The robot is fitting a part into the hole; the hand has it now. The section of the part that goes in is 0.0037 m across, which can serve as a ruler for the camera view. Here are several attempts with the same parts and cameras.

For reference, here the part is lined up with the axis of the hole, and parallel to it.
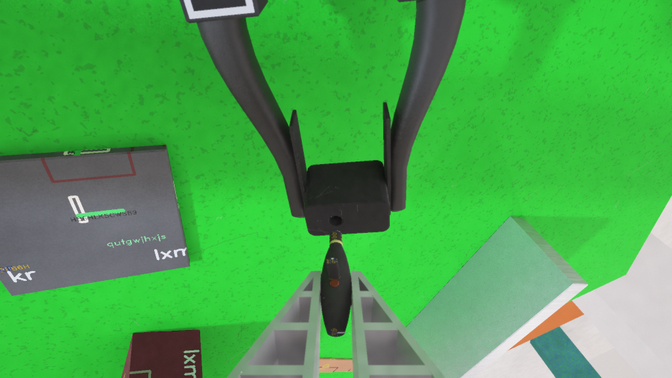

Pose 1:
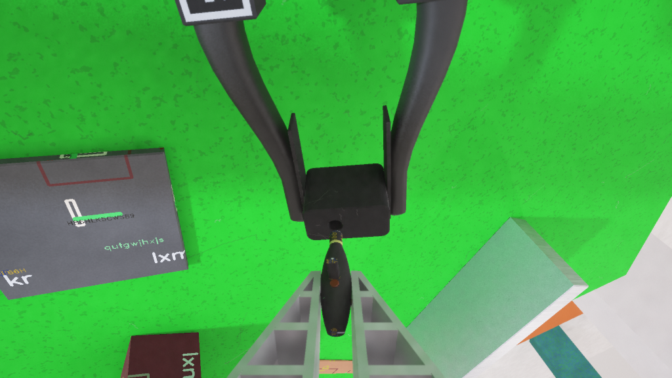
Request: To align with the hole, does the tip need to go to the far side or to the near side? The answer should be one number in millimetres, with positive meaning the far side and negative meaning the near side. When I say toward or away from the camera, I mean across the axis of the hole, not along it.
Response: 0
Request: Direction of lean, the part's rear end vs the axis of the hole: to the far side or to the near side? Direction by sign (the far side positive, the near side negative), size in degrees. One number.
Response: 0
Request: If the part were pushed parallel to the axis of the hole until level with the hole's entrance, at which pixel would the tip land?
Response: (335, 225)

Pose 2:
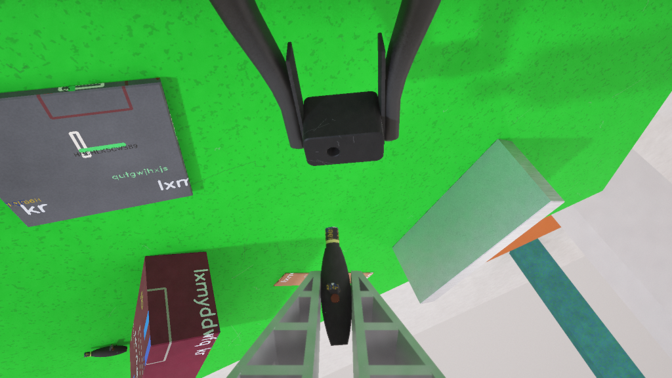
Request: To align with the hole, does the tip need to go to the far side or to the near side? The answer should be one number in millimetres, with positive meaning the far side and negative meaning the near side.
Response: 0
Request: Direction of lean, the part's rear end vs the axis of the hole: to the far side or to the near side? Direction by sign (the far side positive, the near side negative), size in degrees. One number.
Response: +13
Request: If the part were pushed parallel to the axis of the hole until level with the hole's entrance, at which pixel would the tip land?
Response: (329, 152)

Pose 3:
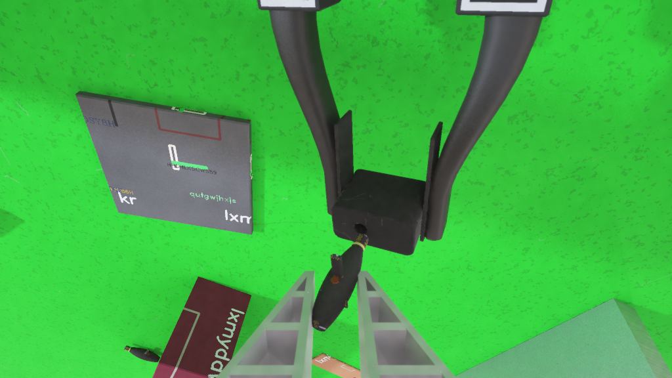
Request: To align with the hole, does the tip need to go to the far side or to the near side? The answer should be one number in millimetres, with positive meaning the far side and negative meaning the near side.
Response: 0
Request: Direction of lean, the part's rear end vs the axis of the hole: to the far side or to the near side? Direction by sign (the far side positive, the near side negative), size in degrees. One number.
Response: 0
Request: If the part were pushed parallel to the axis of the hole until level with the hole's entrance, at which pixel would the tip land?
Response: (365, 232)

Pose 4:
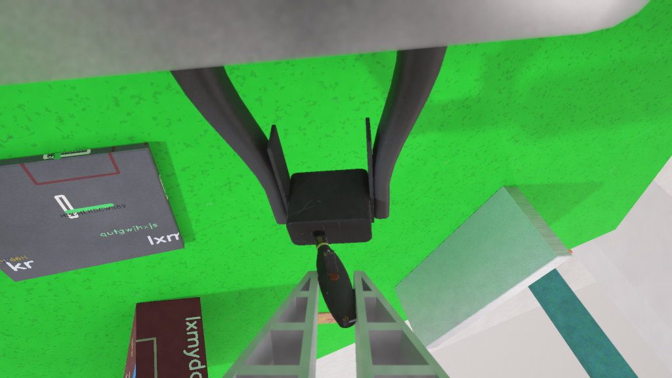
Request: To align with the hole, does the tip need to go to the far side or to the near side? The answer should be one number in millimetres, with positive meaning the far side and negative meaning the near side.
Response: +2
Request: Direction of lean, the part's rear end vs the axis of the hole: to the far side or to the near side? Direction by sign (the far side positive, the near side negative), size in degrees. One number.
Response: -20
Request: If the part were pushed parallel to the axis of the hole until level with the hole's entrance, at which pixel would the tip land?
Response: (320, 230)

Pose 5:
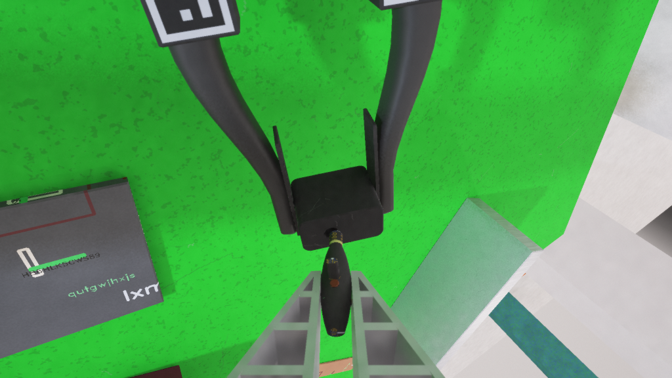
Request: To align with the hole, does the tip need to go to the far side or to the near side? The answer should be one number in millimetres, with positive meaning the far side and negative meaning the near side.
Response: +1
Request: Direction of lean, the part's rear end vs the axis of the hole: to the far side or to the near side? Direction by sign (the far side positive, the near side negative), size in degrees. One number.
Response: -2
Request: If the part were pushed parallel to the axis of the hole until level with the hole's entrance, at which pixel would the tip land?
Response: (334, 229)

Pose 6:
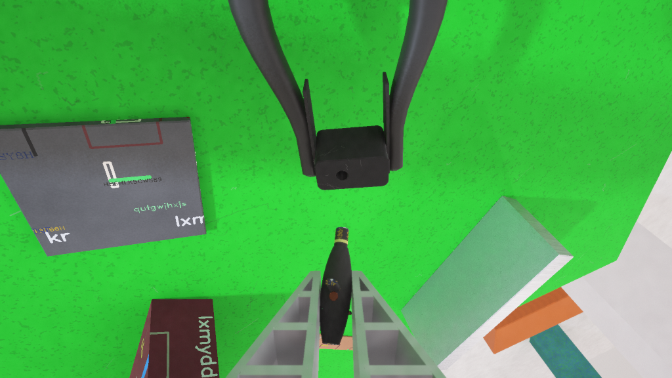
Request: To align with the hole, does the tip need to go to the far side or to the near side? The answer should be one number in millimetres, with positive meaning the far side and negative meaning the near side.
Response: +6
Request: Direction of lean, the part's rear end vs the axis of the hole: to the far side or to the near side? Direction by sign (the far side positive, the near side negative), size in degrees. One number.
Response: +21
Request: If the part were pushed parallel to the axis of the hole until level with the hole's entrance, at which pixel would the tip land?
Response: (341, 163)
